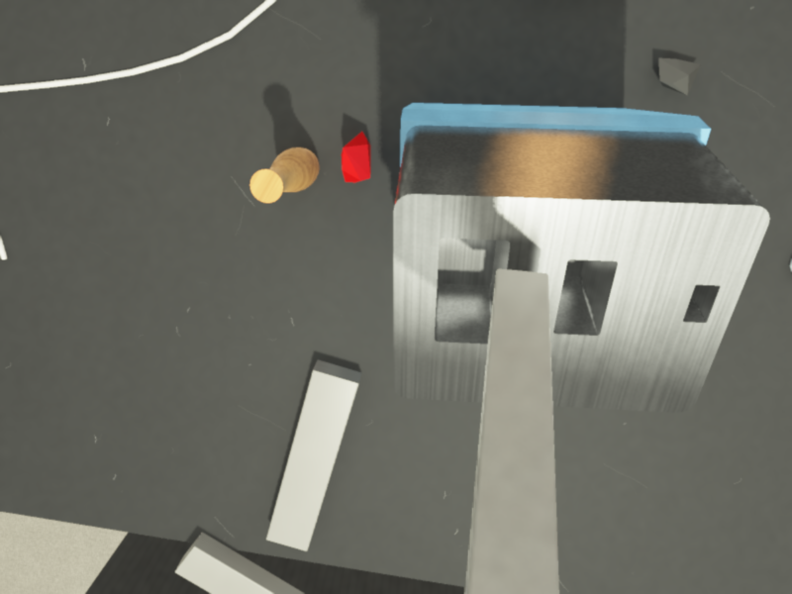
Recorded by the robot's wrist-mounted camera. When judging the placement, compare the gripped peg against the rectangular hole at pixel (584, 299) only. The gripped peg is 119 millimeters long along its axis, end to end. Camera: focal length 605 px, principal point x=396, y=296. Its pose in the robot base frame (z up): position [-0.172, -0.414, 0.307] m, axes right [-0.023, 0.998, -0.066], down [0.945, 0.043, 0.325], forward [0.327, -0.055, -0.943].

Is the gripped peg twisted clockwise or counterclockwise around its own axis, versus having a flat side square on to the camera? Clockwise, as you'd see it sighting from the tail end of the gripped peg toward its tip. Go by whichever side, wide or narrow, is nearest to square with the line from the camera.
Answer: clockwise

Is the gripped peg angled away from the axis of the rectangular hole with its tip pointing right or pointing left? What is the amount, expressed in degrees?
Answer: 6 degrees right

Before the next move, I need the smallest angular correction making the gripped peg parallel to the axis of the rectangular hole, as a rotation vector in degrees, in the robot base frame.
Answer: [-6, -1, 2]

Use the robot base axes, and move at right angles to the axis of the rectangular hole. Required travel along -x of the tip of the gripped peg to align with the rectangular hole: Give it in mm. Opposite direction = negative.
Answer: -1

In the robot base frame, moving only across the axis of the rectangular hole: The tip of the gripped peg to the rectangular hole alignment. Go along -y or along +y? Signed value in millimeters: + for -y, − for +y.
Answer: -20

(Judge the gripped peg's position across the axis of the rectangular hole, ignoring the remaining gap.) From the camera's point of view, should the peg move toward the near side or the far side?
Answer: Toward the far side.

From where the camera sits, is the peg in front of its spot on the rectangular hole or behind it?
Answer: in front

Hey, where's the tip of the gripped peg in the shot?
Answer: x=516, y=310

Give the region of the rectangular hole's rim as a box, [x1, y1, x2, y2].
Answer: [553, 259, 618, 335]

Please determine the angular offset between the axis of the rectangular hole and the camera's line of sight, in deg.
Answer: 37

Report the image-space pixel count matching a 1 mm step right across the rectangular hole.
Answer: 3.6

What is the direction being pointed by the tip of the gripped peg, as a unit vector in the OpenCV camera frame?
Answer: [0.18, -0.58, 0.79]

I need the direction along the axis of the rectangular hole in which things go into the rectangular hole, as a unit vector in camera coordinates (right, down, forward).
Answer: [0.07, -0.58, 0.81]

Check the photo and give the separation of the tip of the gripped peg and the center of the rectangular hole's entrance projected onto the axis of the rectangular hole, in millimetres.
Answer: 9

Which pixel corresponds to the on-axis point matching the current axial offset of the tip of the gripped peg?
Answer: x=590, y=317

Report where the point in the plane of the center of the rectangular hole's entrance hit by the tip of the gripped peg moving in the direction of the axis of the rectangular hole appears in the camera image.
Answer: x=513, y=291
